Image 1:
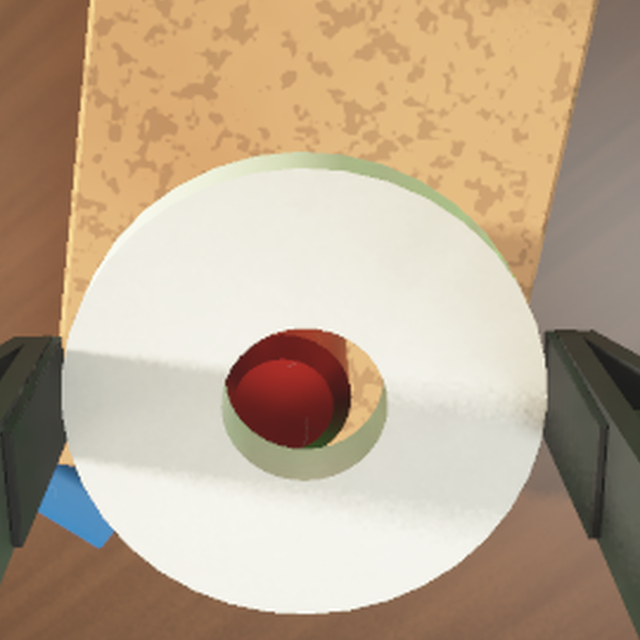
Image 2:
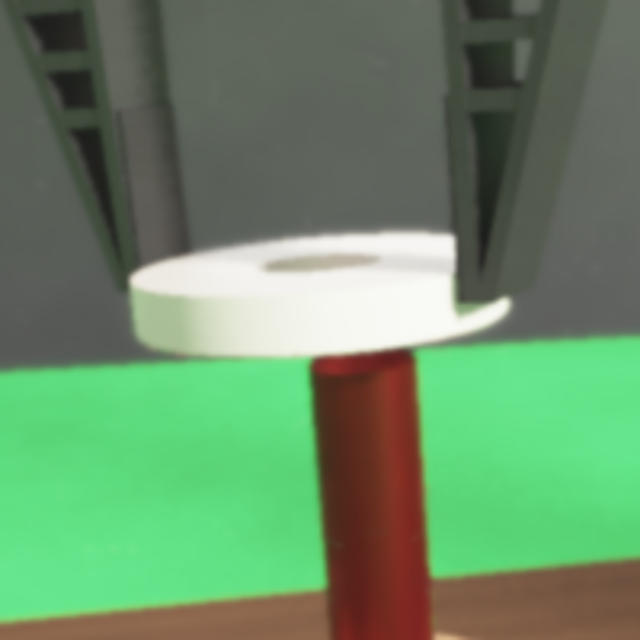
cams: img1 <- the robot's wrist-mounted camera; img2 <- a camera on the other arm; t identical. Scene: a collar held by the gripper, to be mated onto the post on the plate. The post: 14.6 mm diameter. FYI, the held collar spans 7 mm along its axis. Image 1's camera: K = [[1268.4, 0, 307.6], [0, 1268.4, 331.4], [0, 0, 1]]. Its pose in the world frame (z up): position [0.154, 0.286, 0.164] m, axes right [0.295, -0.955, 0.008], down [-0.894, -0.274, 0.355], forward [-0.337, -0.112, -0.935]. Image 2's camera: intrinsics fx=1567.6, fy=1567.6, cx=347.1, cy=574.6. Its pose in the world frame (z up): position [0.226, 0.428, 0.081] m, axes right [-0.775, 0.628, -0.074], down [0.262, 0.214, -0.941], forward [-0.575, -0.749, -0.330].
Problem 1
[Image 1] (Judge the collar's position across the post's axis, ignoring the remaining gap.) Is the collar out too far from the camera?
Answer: No
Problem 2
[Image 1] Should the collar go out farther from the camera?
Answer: Yes
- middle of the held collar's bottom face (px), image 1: (304, 377)
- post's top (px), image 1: (283, 406)
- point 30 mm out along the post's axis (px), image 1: (279, 553)
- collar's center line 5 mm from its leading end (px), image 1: (304, 397)
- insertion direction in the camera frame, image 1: [-0.01, -0.36, 0.93]
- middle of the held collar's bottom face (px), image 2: (322, 318)
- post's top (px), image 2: (361, 346)
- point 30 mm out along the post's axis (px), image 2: (344, 104)
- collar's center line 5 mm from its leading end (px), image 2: (318, 279)
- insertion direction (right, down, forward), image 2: [0.07, 0.94, 0.33]
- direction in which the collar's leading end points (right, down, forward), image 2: [0.07, 0.94, 0.33]
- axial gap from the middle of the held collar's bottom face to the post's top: 4.4 mm
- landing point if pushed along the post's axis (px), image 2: (324, 353)
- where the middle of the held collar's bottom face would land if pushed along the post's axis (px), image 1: (303, 361)
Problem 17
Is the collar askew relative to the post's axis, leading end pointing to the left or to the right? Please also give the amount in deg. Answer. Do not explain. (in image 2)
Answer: 0.0 deg
